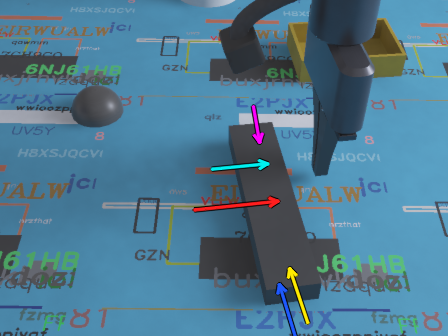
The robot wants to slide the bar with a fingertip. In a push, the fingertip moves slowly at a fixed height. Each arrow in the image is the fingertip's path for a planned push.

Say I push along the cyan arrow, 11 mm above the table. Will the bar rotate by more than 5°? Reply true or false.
true
